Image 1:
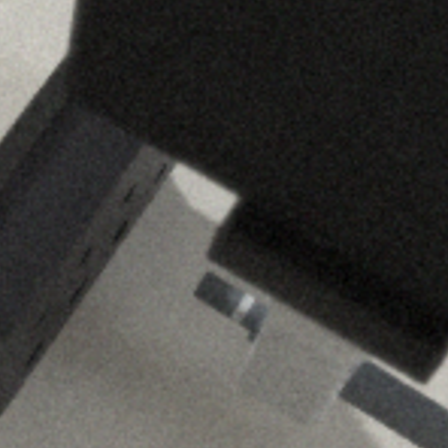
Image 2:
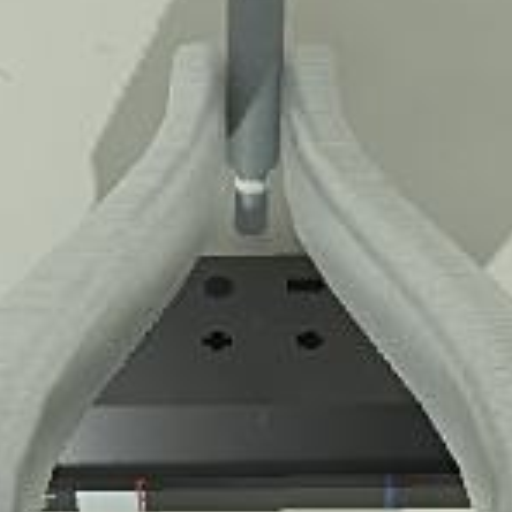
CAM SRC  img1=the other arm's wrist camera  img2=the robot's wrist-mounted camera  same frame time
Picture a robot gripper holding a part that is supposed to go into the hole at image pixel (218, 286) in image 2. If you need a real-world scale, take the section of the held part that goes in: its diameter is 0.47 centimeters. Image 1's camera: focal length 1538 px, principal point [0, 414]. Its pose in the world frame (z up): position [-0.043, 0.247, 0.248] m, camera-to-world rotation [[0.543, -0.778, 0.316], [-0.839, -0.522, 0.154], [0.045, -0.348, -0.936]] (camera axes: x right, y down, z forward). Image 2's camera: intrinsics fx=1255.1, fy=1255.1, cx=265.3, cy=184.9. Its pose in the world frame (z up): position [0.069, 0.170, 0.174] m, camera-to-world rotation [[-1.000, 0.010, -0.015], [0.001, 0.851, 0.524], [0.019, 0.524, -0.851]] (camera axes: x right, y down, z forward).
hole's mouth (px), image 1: [119, 232]
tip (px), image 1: [200, 283]
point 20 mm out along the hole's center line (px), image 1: [221, 292]
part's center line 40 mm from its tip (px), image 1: [417, 418]
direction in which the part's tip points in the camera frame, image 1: [-0.82, -0.54, 0.16]
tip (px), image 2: [250, 226]
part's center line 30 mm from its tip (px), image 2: [255, 33]
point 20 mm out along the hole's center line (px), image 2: [215, 176]
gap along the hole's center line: 17.1 mm
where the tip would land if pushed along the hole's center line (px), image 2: [251, 322]
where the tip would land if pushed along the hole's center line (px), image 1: [110, 229]
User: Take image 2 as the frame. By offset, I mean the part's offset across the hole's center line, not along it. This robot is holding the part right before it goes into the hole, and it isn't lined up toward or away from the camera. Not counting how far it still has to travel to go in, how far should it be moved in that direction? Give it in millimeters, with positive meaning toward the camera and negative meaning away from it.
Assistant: -9.2 mm
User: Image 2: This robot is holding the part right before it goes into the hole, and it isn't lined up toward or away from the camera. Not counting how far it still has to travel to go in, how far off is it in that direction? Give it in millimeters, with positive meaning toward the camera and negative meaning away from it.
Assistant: +9.2 mm
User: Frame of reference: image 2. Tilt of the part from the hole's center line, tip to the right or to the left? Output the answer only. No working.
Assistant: left
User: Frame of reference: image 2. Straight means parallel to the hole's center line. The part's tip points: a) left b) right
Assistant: a
